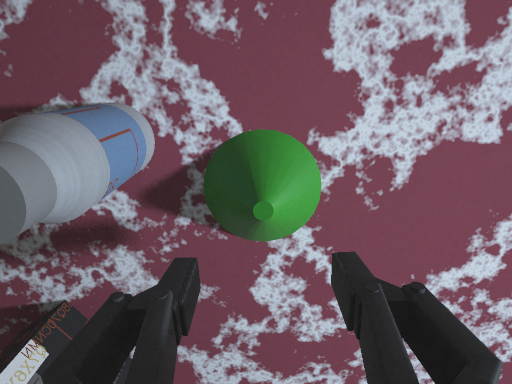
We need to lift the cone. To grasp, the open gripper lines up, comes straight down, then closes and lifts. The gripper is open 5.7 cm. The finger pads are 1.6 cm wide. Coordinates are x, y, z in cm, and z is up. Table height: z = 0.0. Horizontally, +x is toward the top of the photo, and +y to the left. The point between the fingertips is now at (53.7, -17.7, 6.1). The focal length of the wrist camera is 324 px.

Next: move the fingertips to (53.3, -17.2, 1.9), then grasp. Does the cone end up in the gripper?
No.

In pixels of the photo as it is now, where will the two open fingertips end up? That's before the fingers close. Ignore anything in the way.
(203, 237) and (305, 233)
